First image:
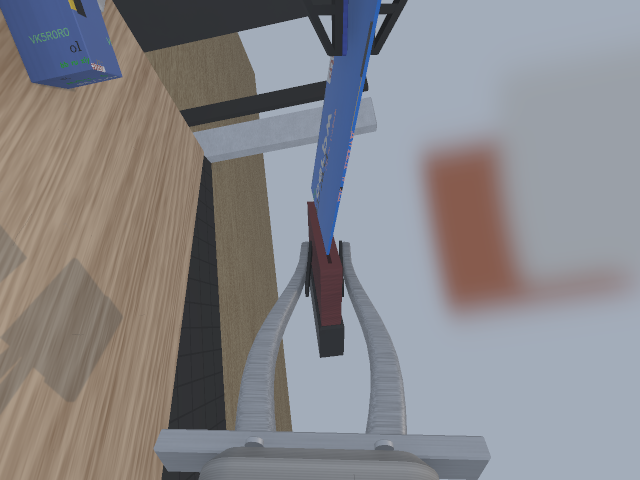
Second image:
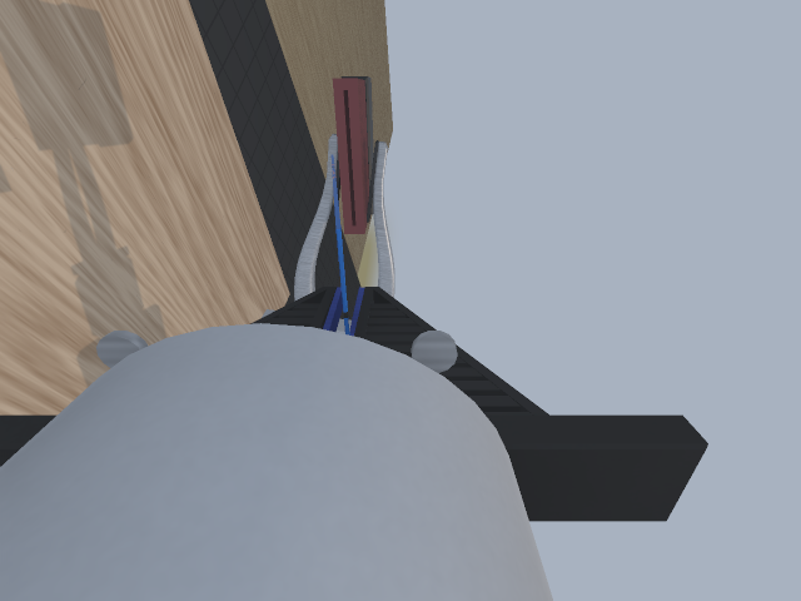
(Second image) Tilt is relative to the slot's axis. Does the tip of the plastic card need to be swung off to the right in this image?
Yes.
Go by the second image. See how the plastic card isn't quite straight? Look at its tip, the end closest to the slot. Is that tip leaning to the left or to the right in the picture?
Left
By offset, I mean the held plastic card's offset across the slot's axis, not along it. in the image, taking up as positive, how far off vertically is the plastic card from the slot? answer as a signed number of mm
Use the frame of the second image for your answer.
-20 mm
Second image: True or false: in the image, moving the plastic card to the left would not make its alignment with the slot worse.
False
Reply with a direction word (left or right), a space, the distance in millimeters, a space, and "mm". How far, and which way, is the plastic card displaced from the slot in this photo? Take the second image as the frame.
left 4 mm
